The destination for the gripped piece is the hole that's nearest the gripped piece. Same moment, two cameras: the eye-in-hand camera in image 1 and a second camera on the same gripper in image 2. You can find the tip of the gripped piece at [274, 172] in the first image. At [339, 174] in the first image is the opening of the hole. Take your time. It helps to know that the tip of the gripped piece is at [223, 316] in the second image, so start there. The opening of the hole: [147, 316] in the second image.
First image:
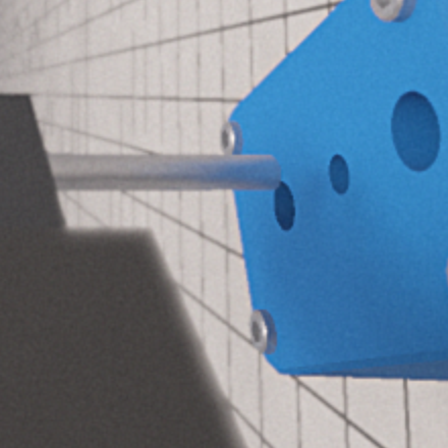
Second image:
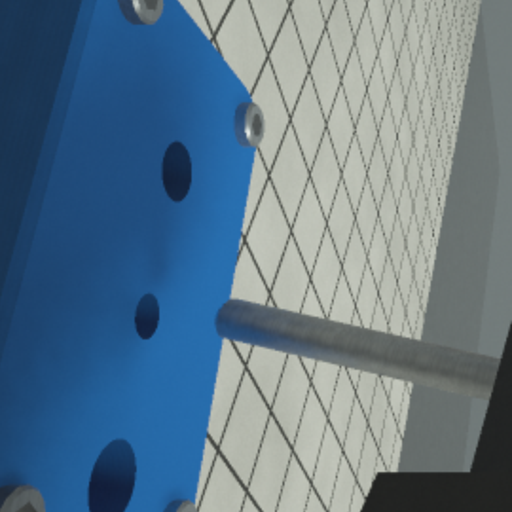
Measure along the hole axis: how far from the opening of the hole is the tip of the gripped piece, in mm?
7.5 mm

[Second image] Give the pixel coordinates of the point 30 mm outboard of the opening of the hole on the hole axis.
[448, 317]

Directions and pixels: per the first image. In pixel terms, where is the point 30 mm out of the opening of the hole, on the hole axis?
[80, 166]

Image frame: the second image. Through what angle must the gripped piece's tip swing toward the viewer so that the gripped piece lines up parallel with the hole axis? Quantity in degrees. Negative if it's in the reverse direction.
8.6

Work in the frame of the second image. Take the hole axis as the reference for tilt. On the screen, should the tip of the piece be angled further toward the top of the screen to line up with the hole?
No

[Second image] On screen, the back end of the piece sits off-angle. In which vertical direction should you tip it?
Up

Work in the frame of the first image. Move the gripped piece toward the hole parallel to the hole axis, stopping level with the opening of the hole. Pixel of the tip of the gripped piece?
[339, 174]

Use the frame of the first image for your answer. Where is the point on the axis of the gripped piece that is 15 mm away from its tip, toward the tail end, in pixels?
[158, 172]

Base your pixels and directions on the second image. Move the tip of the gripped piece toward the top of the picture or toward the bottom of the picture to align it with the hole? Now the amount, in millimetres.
0.0 mm

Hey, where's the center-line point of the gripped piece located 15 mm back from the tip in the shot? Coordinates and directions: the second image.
[361, 348]

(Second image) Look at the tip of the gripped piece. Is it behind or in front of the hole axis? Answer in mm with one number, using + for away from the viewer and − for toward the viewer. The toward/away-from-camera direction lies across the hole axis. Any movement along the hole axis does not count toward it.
0.0

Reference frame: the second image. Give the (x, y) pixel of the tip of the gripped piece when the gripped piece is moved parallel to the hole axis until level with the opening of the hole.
[147, 316]
